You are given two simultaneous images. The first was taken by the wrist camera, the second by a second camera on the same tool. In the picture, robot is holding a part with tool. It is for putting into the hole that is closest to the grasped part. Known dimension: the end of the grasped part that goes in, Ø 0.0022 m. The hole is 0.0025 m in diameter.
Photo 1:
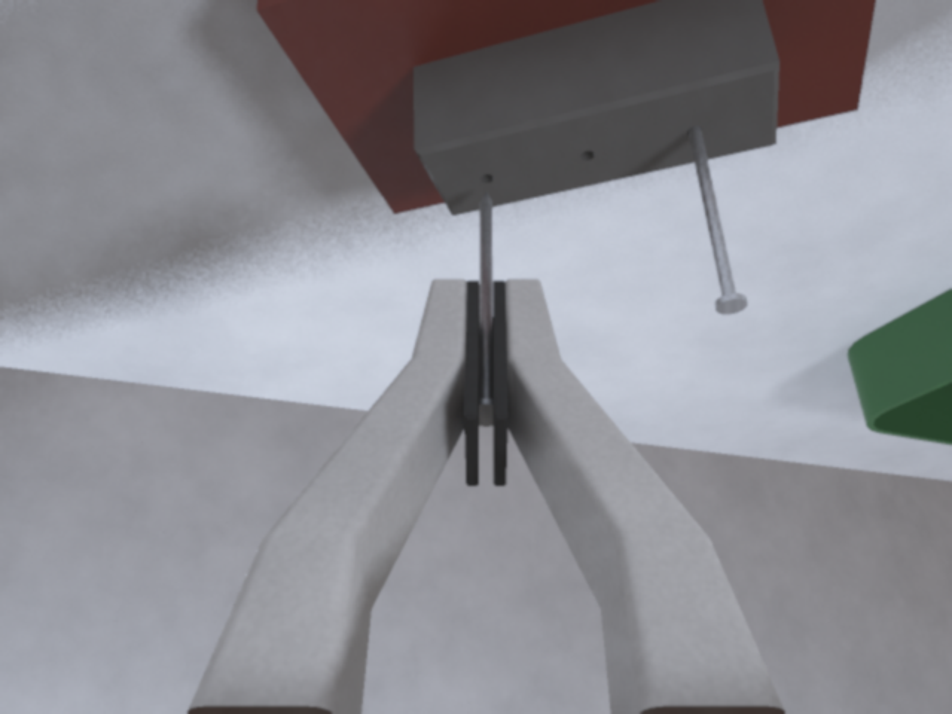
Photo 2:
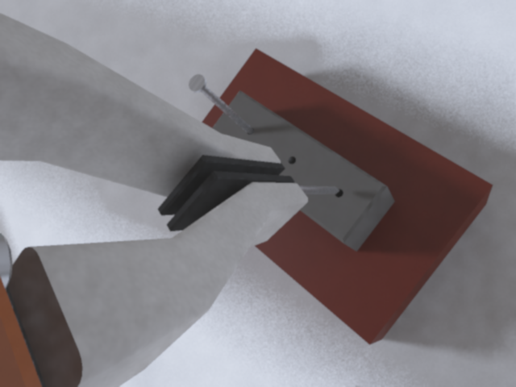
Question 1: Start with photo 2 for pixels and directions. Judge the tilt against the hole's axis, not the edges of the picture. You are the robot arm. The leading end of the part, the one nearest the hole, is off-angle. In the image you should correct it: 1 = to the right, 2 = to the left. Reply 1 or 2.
2

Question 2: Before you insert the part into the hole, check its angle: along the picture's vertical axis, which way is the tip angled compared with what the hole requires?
Up

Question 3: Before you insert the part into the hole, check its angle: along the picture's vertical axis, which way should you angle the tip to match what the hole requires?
Down

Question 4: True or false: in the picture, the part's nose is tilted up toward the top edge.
True
